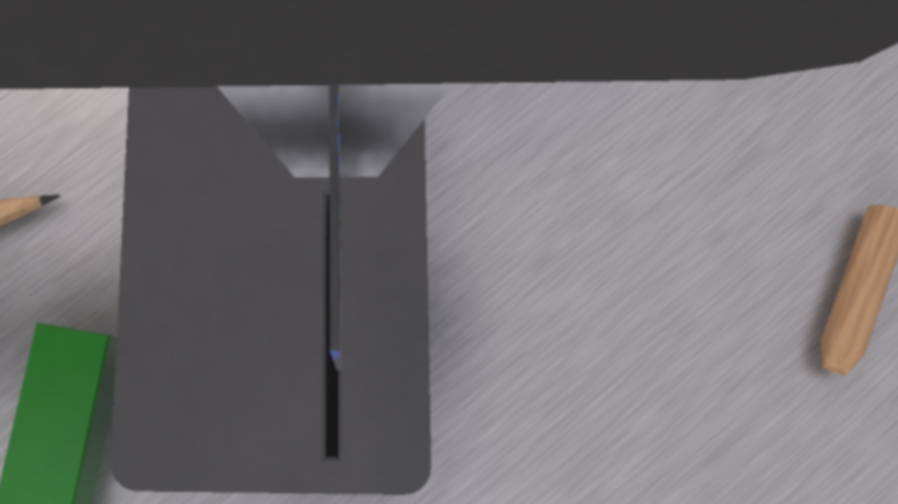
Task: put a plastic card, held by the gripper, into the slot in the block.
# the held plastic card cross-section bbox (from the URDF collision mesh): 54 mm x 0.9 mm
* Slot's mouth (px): (332, 322)
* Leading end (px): (338, 220)
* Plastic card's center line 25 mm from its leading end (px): (337, 194)
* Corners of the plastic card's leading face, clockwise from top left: (335, 85), (340, 85), (341, 362), (336, 362)
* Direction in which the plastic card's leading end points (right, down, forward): [0.05, 0.17, 0.98]
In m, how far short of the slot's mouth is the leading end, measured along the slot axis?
Unclear from nearly end-on: about 0.0140 to 0.0370 m. A look from the side would help.
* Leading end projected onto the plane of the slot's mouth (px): (339, 253)
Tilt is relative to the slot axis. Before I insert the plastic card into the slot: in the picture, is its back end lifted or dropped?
Dropped
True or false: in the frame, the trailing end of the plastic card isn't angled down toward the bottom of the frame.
False
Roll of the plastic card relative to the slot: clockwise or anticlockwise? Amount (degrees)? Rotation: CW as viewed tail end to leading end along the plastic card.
0°
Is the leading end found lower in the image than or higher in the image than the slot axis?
Higher
